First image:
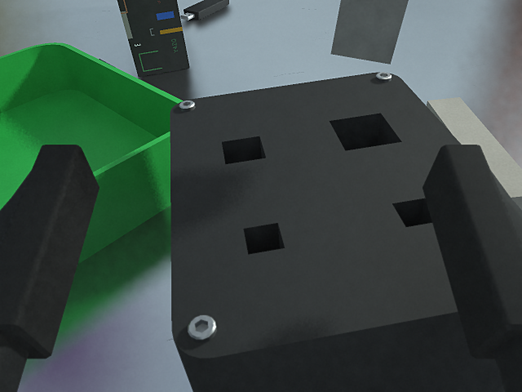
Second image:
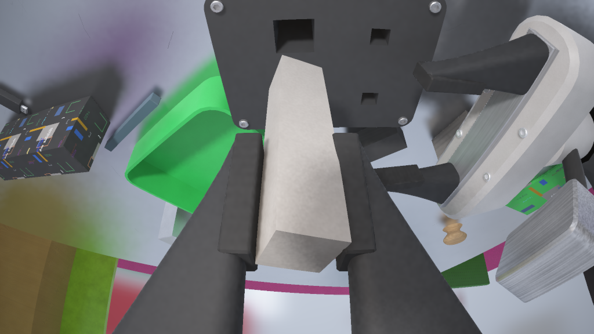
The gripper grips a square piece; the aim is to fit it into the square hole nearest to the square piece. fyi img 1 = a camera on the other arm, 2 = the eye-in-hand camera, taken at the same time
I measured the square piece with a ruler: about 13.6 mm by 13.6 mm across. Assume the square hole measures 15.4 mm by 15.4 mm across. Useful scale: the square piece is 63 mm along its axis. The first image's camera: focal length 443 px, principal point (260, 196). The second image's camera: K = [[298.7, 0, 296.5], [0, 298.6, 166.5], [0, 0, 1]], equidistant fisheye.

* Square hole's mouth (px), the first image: (364, 130)
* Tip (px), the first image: (362, 48)
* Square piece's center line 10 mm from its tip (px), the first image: (372, 4)
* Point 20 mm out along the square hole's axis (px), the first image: (370, 61)
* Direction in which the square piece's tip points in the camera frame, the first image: [-0.08, 0.75, 0.65]
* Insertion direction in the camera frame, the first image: [0.08, 0.76, 0.65]
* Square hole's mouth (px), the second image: (294, 36)
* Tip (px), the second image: (294, 78)
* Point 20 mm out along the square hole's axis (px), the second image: (294, 65)
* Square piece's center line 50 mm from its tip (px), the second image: (298, 199)
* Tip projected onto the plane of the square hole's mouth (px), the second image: (295, 41)
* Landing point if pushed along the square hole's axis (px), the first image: (355, 132)
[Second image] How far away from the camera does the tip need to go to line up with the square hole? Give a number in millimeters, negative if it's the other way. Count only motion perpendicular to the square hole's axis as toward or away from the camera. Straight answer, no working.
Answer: -2.4
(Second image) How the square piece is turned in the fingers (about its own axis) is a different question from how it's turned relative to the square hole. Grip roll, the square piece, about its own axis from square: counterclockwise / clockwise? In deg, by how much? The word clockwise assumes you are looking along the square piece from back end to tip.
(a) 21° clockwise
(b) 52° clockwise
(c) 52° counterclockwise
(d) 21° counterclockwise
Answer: a
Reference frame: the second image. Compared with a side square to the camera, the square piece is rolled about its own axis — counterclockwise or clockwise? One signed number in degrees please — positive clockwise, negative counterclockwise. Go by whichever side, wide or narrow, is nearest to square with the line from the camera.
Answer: 22
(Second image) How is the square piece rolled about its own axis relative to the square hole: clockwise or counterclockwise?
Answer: Clockwise
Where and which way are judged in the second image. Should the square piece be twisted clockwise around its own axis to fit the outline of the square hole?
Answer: No
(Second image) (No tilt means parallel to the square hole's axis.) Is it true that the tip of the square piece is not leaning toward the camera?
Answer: Yes
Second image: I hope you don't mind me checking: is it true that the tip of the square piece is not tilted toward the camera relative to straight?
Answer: Yes
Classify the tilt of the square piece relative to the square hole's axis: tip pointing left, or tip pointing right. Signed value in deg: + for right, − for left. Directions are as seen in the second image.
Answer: -1
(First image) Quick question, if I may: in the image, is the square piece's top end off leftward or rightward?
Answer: It is off 9° rightward.
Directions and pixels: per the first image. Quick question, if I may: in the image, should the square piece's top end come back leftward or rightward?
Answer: It should come back 9° leftward.
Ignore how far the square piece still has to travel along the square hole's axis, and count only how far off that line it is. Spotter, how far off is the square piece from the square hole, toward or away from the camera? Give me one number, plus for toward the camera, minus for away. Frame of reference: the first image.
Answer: +1.0 mm
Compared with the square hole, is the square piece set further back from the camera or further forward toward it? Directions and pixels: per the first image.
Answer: Further forward
